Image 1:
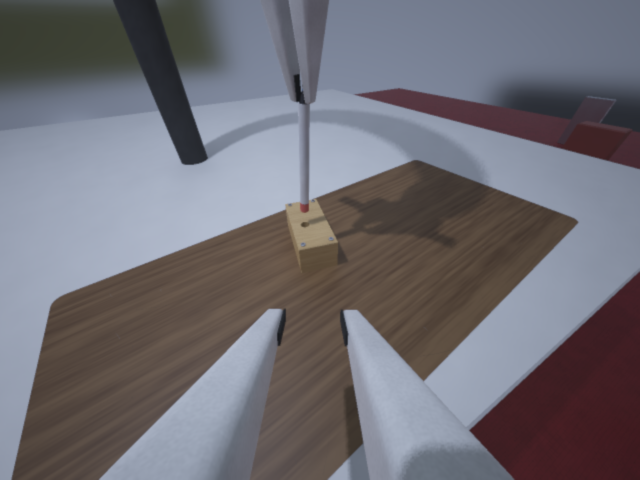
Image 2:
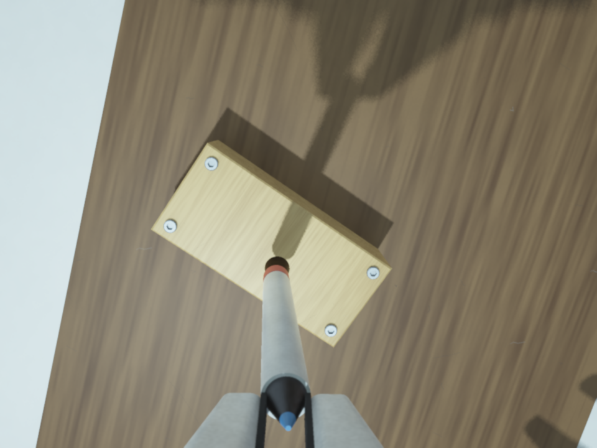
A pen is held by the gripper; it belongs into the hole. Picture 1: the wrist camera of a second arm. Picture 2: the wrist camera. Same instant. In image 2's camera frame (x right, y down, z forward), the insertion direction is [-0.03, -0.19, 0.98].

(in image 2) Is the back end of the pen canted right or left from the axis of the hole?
right
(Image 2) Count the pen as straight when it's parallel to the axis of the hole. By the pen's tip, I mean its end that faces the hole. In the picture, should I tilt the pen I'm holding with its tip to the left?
No
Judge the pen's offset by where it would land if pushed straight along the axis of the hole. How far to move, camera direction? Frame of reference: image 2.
1 mm away from the camera.
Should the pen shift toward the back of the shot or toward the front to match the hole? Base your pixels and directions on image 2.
Toward the back
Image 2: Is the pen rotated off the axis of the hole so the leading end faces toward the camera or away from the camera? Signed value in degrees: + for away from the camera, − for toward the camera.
3
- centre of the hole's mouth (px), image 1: (305, 224)
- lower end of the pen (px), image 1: (304, 211)
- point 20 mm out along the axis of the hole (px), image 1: (303, 208)
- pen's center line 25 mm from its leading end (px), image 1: (304, 189)
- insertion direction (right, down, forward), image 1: [0.03, 0.75, 0.66]
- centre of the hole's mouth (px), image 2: (277, 268)
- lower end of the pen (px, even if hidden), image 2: (276, 277)
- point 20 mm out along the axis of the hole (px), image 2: (276, 283)
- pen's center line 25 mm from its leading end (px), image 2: (277, 295)
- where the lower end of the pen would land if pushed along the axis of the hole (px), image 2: (276, 265)
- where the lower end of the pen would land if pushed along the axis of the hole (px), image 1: (305, 223)
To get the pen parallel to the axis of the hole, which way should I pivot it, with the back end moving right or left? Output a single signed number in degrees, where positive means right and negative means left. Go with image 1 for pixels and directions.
-4
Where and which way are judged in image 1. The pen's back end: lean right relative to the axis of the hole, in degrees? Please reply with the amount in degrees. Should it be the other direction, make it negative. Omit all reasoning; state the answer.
4
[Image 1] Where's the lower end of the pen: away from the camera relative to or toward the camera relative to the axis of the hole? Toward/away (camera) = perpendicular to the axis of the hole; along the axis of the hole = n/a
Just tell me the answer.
away
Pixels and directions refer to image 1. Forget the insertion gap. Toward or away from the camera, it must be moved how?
Toward the camera
